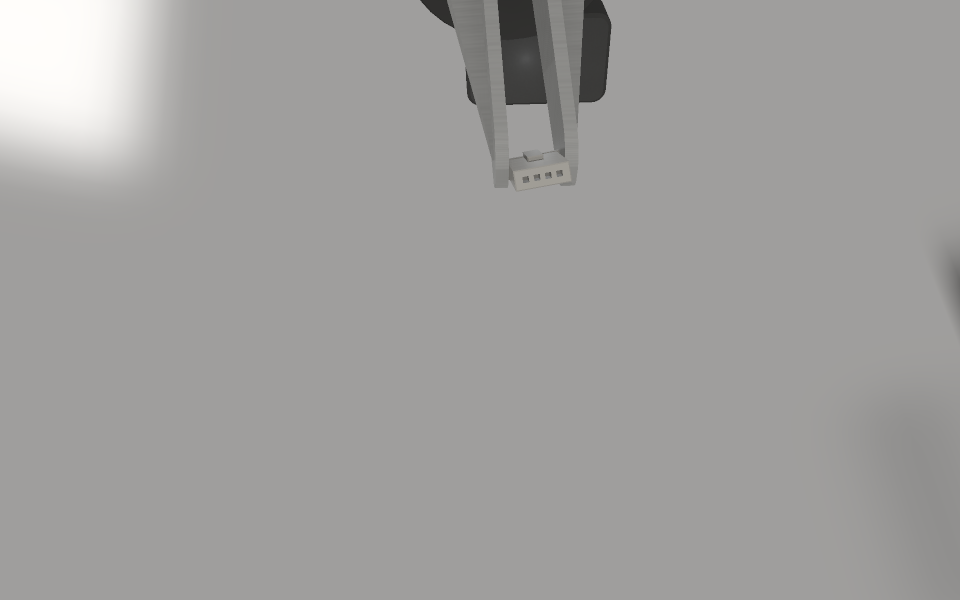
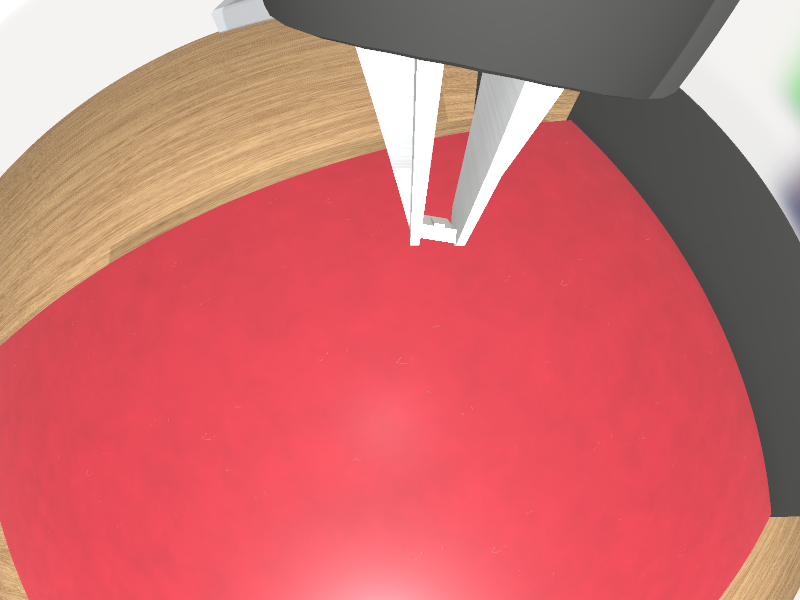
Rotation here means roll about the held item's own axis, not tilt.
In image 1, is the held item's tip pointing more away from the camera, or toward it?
toward
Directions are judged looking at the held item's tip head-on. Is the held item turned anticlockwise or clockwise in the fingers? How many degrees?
anticlockwise, 9°
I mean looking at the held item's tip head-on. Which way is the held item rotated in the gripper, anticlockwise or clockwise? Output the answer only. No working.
anticlockwise
